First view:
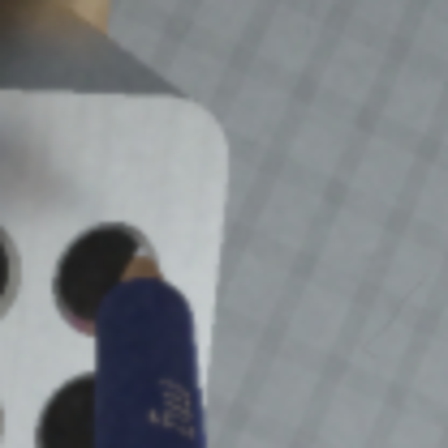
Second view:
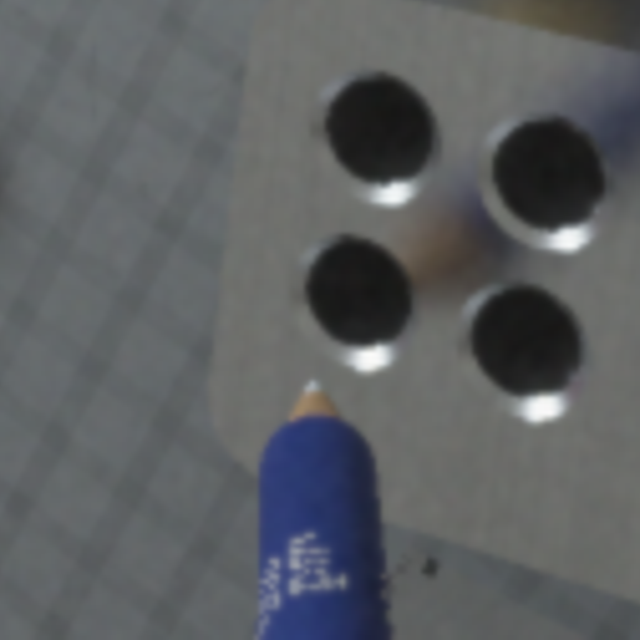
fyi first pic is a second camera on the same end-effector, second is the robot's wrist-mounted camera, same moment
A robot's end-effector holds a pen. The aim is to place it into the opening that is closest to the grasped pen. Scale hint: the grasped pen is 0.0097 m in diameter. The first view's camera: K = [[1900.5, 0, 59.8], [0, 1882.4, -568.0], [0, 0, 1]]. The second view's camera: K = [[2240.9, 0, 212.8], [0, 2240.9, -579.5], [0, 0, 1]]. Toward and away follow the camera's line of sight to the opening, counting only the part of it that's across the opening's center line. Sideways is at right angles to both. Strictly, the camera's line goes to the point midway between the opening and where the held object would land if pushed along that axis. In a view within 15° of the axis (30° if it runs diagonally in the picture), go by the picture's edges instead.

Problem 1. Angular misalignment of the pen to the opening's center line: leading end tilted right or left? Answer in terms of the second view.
left
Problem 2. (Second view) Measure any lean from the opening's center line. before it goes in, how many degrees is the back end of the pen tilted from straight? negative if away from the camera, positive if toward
+13°
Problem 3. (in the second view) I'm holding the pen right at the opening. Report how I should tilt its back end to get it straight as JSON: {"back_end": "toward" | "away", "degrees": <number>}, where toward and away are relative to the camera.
{"back_end": "away", "degrees": 13}
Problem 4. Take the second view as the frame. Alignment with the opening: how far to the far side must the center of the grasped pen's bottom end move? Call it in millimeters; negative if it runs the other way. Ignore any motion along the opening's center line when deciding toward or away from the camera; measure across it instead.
-5.3
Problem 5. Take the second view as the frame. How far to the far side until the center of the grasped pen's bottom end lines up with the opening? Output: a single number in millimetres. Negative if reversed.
-5.3
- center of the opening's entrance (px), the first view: (106, 279)
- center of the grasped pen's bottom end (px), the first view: (142, 252)
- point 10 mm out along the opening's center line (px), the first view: (137, 314)
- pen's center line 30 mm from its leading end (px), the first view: (148, 394)
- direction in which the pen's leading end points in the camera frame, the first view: [0.03, 0.00, 1.00]
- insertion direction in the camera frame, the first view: [-0.30, 0.06, 0.95]
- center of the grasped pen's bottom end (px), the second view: (314, 385)
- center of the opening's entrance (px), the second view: (354, 301)
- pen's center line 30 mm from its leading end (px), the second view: (321, 553)
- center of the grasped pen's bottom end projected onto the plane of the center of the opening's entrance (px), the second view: (337, 351)
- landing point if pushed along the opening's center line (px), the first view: (121, 230)
